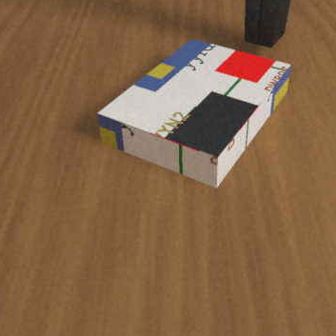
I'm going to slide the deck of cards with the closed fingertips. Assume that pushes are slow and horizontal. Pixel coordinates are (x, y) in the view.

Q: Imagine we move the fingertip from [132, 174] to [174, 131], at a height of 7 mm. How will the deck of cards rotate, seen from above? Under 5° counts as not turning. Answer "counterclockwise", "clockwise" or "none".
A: none
